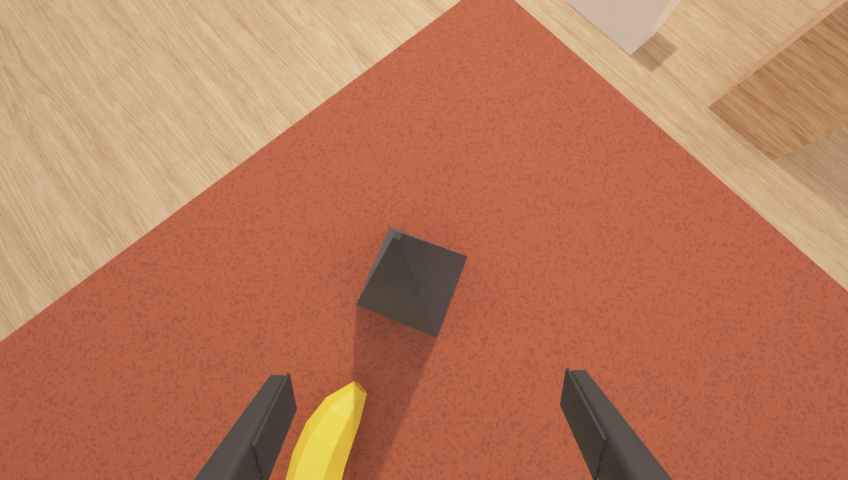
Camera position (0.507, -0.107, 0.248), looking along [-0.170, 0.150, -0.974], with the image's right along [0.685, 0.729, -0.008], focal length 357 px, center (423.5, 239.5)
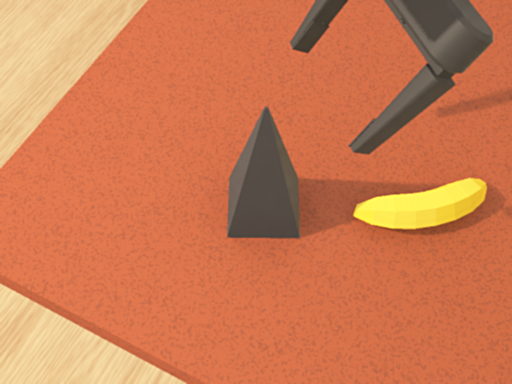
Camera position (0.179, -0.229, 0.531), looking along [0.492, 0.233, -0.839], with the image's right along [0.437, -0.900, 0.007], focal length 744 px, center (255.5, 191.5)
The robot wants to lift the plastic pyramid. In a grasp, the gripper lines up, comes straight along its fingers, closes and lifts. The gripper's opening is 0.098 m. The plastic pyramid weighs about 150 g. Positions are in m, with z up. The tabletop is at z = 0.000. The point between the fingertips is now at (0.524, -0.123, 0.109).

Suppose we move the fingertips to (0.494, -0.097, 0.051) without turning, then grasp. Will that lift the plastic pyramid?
Yes
